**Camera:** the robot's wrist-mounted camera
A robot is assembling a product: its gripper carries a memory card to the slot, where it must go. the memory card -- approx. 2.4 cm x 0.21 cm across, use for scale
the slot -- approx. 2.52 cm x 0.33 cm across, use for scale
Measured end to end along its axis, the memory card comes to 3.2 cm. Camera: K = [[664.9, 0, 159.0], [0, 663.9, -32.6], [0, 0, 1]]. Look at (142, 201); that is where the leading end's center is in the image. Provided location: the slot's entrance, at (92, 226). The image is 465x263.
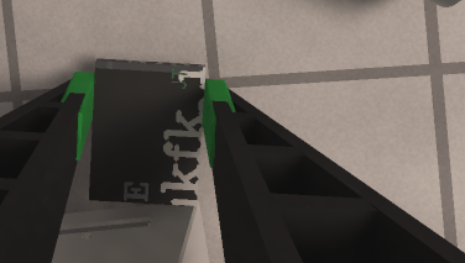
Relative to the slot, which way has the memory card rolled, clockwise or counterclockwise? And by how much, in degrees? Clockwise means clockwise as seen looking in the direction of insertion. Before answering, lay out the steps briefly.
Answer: Across its leading end, its midline runs from (89, 198) to (196, 204)
Matched to the slot, that would run from (90, 194) to (195, 208)
So it's rolled about 9° counterclockwise
Answer: 9 degrees counterclockwise
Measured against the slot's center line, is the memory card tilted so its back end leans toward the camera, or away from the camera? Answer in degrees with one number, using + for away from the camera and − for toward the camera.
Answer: -7
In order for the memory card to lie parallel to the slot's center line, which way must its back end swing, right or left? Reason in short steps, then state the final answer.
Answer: Leading end at (142, 201)
30 mm back along its center line: (150, 71)
If it were straight, that would be at (119, 70)
The difference has a component of 28.7 px right
At about 4.53 px/mm, that's 28.7 / 4.53 = 6.3 mm
Its back end leans asin(6.3 / 30) = 12° that way, so its leading end points left
Answer: Left
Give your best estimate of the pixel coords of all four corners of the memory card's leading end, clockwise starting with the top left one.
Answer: (89, 196), (195, 202), (196, 206), (88, 200)
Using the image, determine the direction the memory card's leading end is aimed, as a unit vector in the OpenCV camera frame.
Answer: [-0.06, 0.99, 0.12]
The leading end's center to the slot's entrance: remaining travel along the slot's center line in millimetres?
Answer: 2.9 mm
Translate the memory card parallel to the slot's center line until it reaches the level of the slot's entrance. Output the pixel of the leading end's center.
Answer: (144, 214)
